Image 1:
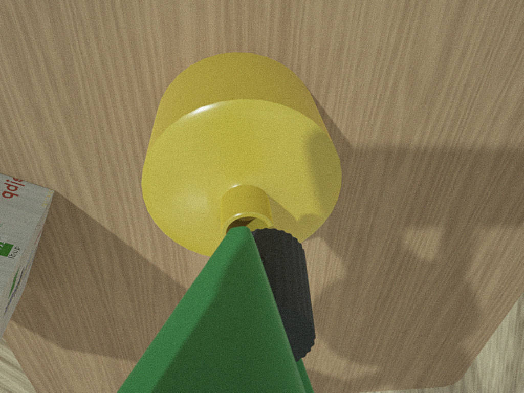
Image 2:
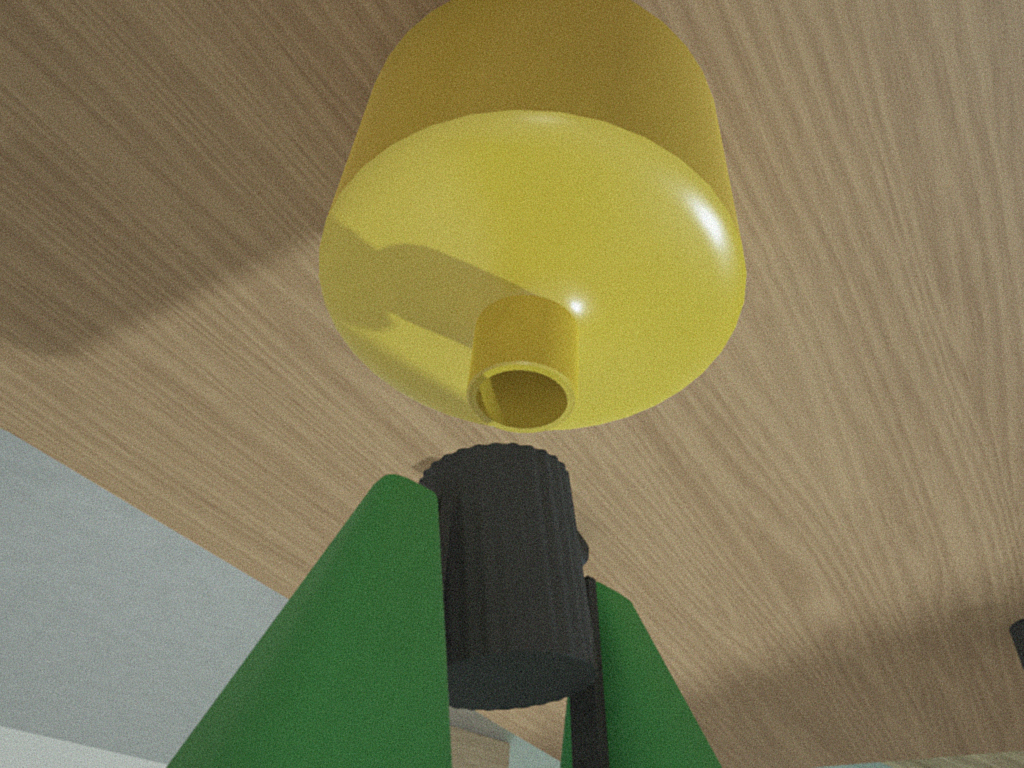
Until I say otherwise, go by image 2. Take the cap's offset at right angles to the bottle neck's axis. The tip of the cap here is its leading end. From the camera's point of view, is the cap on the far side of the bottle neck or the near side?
The far side
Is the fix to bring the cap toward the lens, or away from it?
Toward the lens, 3.7 mm.
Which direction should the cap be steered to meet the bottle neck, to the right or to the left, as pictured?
It should be steered to the right.
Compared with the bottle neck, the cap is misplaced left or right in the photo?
Left
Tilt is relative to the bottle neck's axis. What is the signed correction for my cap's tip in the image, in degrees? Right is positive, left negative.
8.5°
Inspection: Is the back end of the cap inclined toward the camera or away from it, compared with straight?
The back end is inclined 1.7° away from the camera.
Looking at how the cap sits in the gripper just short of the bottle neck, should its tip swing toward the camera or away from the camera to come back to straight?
Its tip should swing 1.7° away from the camera.
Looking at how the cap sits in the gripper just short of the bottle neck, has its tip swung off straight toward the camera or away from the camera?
Its tip has swung 1.7° toward the camera.
